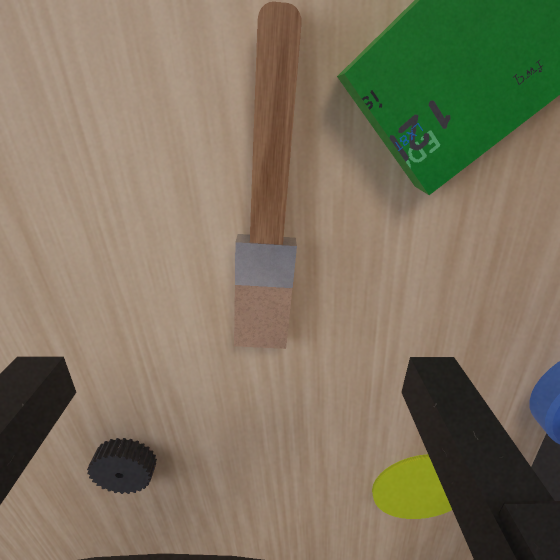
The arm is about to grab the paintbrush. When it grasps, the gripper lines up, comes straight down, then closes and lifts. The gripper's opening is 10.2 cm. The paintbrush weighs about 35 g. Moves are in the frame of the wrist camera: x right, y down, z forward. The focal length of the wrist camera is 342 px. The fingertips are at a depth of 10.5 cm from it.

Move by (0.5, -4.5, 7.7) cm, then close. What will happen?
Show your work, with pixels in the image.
Open fingertips: (170, 248) and (361, 250)
Their height above the table: 1.5 cm
Way in: clear.
Between the pads: nothing. They close 0.2 cm short of it.
Answer: The fingers miss it, and close on air.
